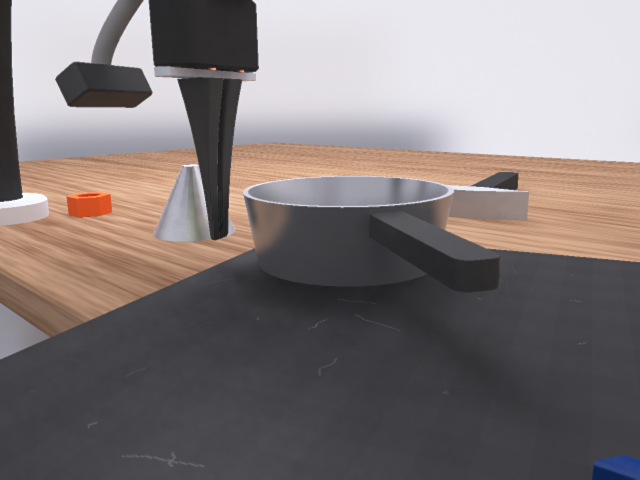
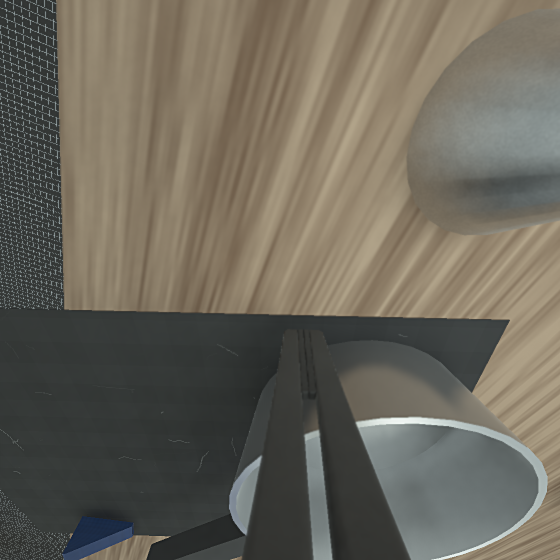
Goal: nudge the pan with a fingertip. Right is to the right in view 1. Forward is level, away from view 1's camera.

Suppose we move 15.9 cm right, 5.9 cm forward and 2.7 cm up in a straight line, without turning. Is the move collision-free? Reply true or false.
false
